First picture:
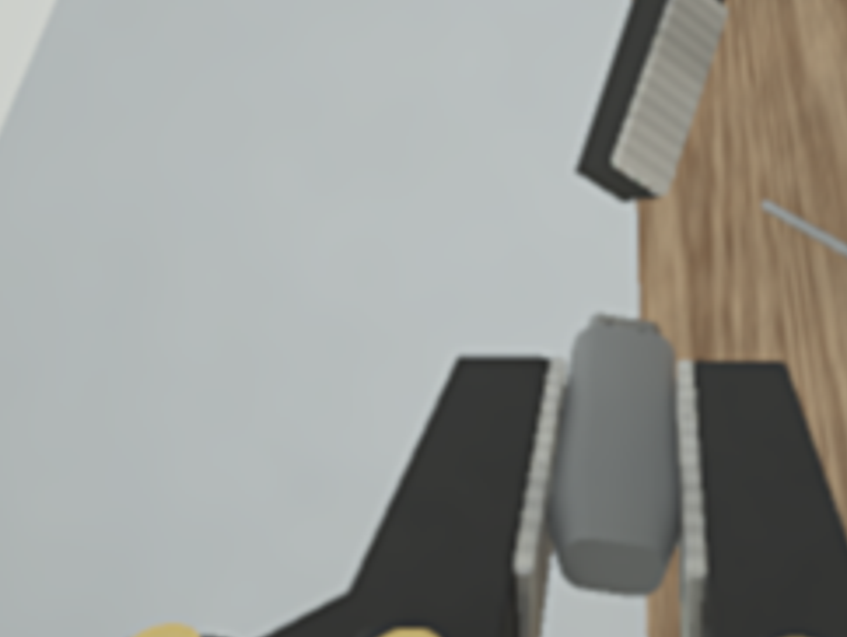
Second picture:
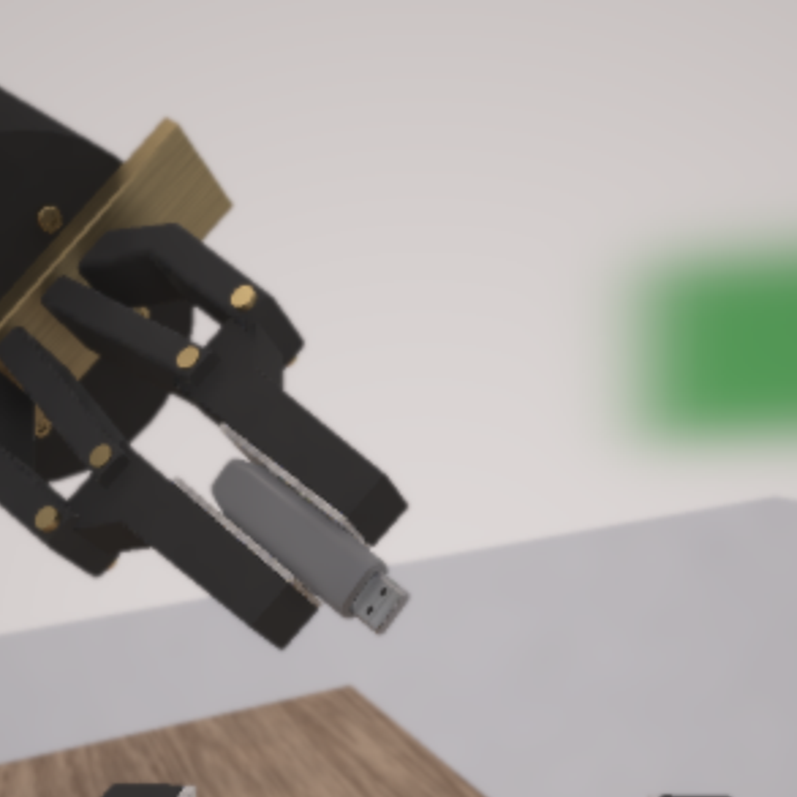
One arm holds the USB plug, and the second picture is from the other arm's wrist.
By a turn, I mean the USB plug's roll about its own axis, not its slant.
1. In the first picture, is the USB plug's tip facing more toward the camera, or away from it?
Away
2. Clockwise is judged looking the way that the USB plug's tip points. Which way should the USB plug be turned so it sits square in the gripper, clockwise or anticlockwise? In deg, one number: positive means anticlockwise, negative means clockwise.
8
